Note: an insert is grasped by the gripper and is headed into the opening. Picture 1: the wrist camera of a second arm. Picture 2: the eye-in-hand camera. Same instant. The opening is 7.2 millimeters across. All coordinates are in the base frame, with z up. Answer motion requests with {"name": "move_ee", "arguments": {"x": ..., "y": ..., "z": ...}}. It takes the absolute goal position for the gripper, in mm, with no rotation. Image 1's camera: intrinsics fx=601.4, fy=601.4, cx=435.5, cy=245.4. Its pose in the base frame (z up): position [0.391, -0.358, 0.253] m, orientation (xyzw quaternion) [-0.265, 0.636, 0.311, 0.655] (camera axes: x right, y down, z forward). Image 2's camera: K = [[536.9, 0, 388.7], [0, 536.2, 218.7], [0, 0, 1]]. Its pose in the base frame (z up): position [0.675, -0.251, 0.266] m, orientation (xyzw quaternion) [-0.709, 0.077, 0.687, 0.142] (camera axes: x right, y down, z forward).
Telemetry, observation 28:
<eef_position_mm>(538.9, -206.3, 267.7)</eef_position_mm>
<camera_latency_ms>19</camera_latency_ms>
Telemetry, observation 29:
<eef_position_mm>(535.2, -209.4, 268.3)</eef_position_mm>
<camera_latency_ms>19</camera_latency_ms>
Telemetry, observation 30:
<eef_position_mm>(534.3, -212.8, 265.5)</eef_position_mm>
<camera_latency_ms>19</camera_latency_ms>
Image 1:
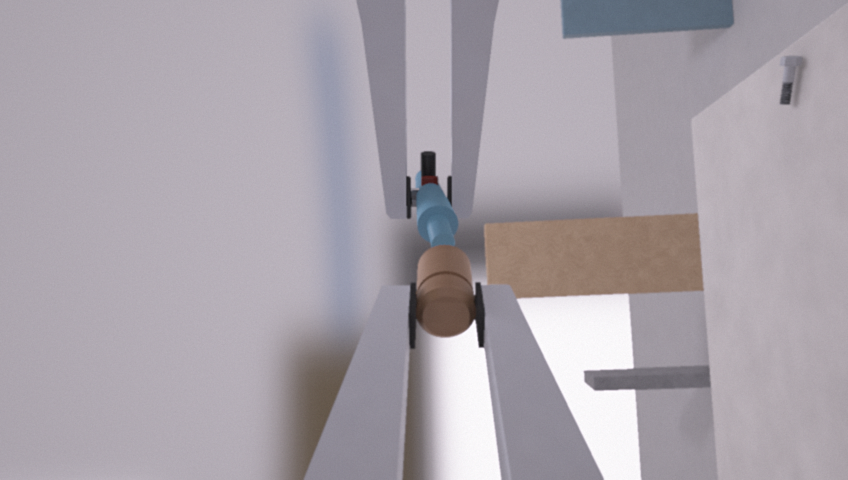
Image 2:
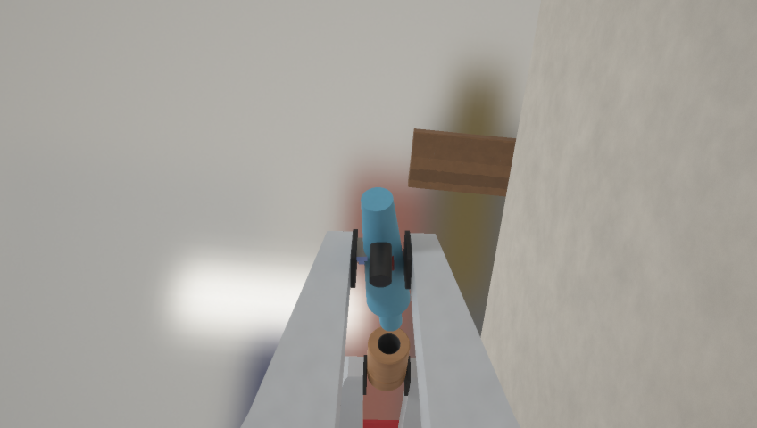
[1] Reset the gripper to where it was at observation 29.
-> {"name": "move_ee", "arguments": {"x": 535.2, "y": -209.4, "z": 268.3}}
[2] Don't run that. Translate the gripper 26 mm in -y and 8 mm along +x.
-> {"name": "move_ee", "arguments": {"x": 542.3, "y": -238.8, "z": 265.5}}
